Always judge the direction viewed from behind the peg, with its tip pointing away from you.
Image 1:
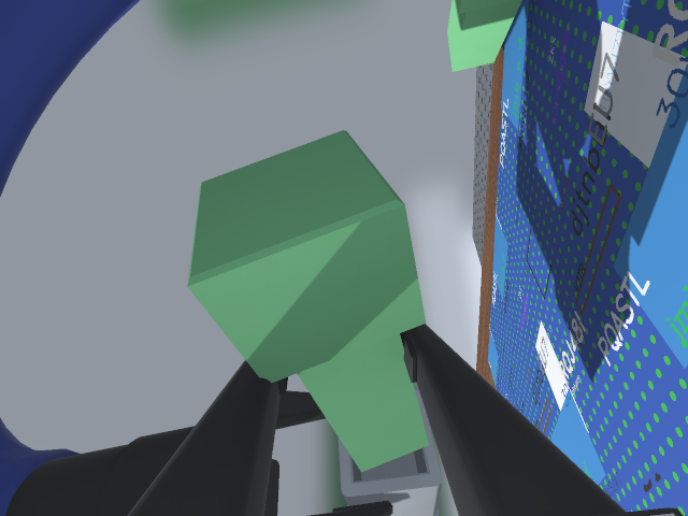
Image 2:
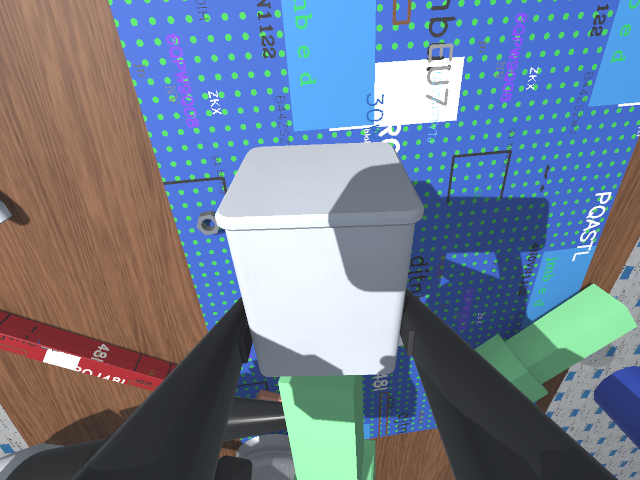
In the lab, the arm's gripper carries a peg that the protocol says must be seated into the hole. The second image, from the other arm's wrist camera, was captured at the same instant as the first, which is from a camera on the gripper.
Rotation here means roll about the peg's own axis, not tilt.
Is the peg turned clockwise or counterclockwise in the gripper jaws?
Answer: counterclockwise
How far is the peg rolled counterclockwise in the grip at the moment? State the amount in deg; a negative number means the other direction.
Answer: 11
